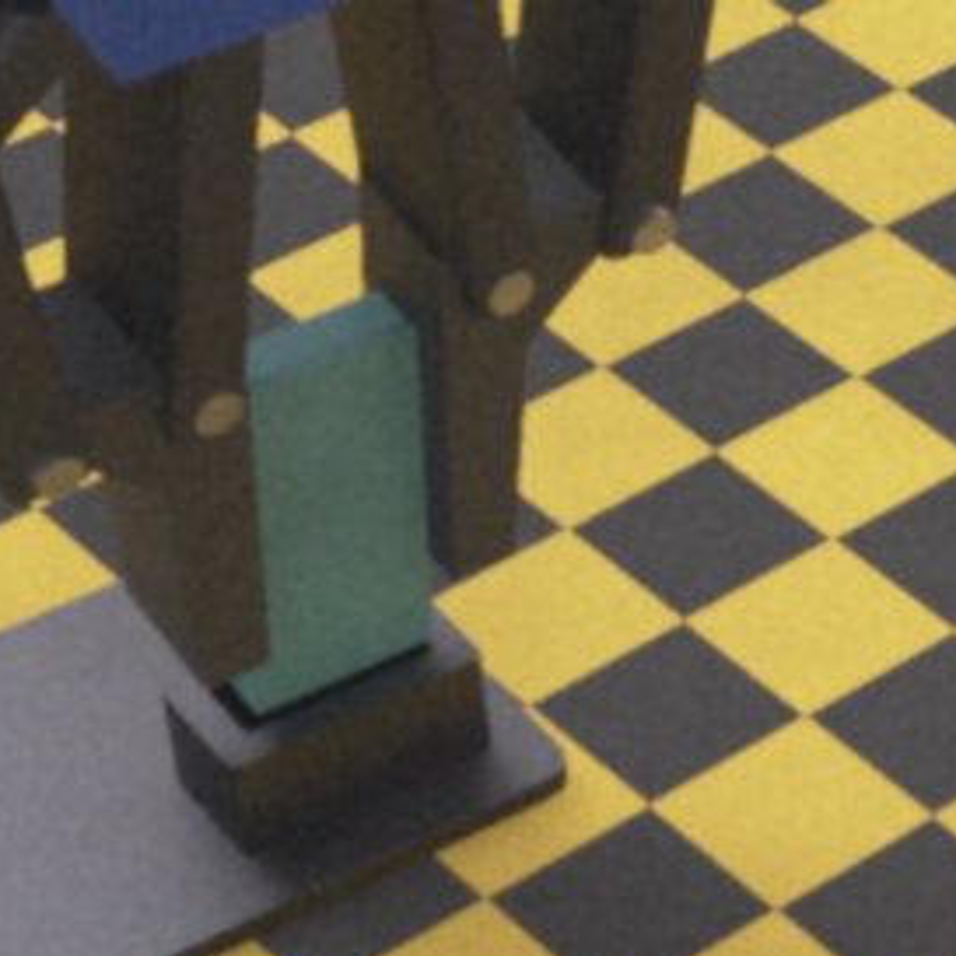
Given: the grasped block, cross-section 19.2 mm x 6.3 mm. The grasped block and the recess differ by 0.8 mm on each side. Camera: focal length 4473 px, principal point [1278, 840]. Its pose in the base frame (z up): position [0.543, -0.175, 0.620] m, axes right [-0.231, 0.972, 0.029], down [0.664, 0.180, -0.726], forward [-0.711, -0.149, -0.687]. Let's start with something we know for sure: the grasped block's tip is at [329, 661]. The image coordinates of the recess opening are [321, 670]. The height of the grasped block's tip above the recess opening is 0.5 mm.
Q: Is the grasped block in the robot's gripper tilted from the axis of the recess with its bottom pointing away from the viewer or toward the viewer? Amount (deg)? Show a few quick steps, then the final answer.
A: Bottom at [329, 661]
30 mm back along its center line: [312, 437]
If it were straight, that would be at [292, 418]
The difference has a component of 20.5 px toward the viewer
At about 6.63 px/mm, that's 20.5 / 6.63 = 3.1 mm
Its rear end leans asin(3.1 / 30) = 6° that way, so its bottom points away from the viewer
So: away, 6°
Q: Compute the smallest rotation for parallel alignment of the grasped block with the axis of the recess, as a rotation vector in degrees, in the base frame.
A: [5, -4, 0]
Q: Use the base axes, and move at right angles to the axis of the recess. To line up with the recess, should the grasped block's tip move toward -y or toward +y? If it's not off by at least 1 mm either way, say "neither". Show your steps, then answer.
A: Move to the right ≈ -0.9 mm, along [-0.47, 0.88, 0.00]
Move away from the viewer ≈ -0.6 mm, along [-0.88, -0.47, 0.00]
y: -0.9 × 0.88 + -0.6 × -0.47 = -0.5 mm
So: neither
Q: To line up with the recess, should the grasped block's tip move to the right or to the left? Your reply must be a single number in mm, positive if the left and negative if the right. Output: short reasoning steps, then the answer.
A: Bottom at [329, 661], recess at [321, 670]
Gap along the axis ≈ 0.5 mm
Pushed straight in, it lands at [330, 665]
Its miss has a component of 9.4 px to the right
Scale that way ≈ 10.48 px/mm
Offset = 9.4 / 10.48 = 0.9 mm
So: 0.9
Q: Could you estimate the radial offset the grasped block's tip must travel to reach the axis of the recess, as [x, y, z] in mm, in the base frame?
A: [0.9, -0.5, 0.0]
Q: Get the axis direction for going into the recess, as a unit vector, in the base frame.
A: [0.00, 0.00, -1.00]
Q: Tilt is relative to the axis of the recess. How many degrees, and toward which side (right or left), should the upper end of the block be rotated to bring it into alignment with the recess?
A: 3° to the left
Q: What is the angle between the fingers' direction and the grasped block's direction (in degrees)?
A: 1°
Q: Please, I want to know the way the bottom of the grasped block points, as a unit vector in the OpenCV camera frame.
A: [-0.11, 0.66, 0.74]
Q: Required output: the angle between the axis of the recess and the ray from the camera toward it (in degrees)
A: 49°
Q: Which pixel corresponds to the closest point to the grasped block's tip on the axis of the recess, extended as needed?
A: [321, 667]
